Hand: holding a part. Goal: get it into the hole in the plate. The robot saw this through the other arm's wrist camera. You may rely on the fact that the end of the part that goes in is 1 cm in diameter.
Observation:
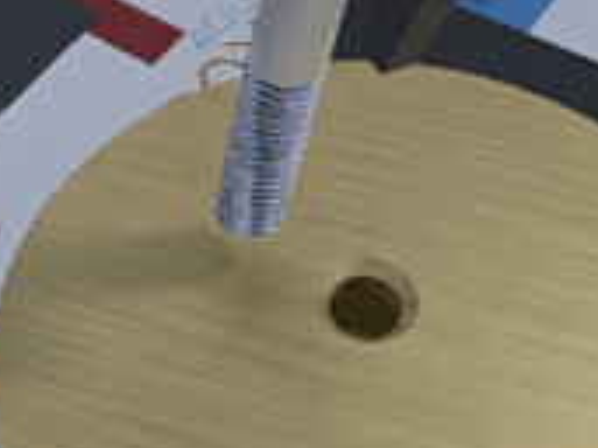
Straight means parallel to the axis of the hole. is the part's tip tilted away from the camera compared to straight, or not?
no

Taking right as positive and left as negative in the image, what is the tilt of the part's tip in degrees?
-6°

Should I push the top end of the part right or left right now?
Left

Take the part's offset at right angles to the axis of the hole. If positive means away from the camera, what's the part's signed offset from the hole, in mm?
+6 mm

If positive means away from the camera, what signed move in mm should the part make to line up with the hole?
-6 mm

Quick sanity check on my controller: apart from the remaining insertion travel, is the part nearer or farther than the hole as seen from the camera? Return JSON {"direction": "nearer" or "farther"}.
{"direction": "farther"}

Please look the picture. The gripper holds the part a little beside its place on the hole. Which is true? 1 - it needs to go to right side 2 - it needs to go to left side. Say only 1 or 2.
1
